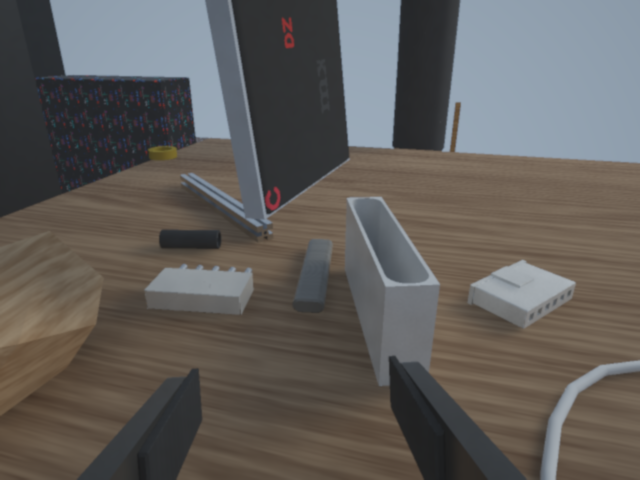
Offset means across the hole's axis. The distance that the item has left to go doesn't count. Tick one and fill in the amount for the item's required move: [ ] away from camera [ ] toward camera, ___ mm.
Toward camera, 15 mm
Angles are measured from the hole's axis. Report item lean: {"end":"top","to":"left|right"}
{"end":"top","to":"left"}
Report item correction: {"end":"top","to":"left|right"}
{"end":"top","to":"right"}
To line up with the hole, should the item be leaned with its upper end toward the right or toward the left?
Its upper end should be leaned toward the right.
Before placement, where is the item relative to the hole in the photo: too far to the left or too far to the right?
It's too far to the left.
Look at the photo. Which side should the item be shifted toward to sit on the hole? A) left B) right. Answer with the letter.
B
